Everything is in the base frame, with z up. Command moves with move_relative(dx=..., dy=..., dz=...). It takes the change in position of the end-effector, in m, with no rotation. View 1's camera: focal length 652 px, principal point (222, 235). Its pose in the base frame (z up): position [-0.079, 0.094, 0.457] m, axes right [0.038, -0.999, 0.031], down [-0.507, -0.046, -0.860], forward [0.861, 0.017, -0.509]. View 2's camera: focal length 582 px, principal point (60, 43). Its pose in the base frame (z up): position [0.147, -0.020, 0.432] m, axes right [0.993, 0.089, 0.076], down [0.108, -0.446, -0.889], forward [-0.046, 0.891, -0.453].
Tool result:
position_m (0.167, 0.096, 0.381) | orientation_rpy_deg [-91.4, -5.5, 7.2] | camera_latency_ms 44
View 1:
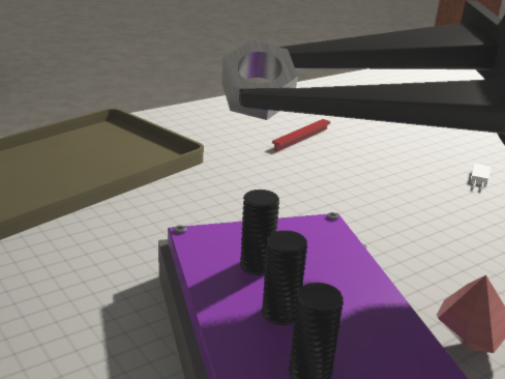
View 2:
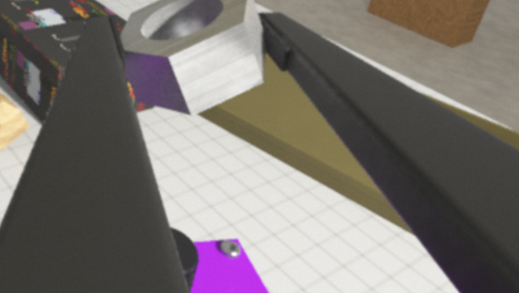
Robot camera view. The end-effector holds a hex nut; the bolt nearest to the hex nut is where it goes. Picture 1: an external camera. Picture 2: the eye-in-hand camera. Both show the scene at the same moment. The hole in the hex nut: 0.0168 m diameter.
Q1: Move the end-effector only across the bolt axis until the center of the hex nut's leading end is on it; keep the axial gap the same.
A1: move_relative(dx=-0.001, dy=-0.004, dz=0.000)
